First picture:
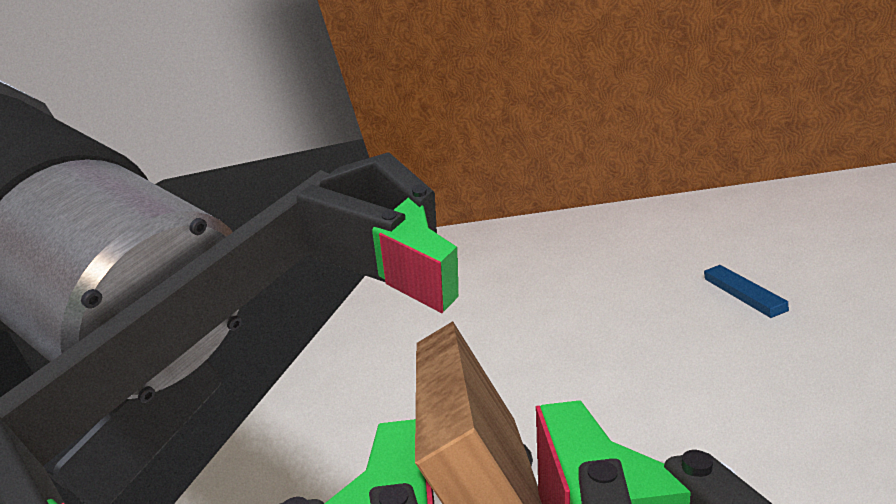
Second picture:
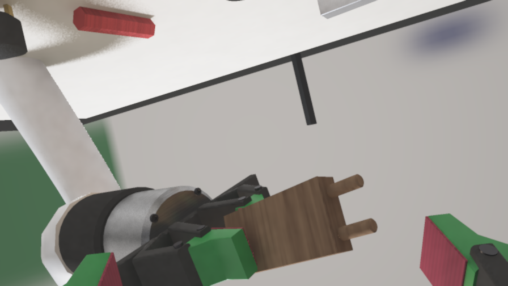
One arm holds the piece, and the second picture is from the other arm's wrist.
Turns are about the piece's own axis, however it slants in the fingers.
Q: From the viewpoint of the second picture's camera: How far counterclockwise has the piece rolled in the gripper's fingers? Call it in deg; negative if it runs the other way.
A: -25.9
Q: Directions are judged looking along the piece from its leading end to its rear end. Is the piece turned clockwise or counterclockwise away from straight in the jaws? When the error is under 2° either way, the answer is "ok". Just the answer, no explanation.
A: Clockwise
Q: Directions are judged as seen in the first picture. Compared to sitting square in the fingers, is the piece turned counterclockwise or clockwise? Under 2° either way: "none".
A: Counterclockwise
